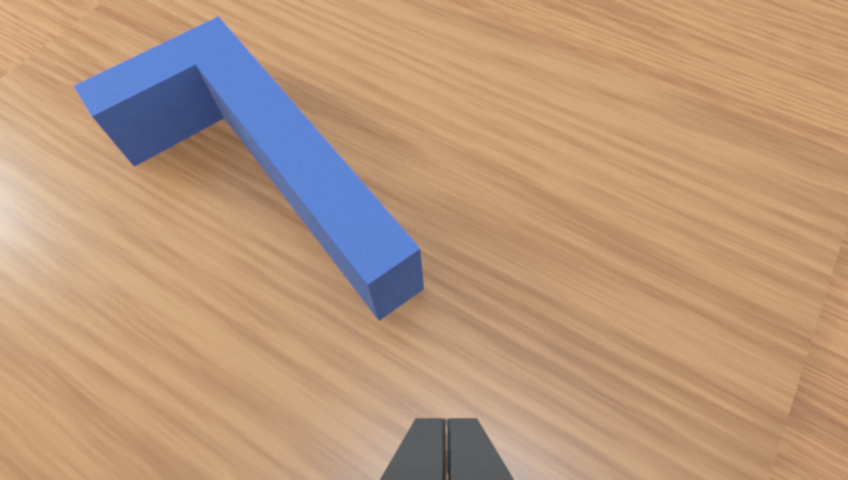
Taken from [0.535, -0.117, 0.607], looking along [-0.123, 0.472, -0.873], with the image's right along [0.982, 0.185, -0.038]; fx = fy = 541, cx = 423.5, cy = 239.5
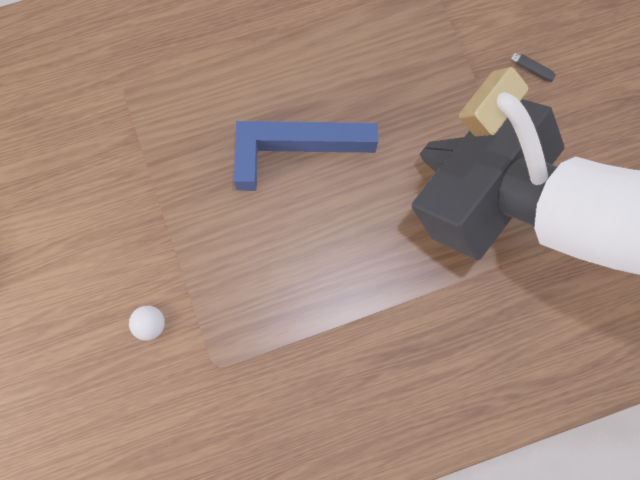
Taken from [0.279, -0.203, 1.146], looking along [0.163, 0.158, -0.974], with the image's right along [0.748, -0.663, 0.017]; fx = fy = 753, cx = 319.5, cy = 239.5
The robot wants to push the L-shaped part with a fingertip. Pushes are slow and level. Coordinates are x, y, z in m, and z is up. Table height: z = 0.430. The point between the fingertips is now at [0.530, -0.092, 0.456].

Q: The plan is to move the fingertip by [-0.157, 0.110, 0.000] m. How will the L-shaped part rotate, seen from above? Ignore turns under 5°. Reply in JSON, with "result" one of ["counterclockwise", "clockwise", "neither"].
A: {"result": "clockwise"}

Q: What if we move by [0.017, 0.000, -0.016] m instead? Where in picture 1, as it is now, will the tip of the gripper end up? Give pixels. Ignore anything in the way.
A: [503, 453]
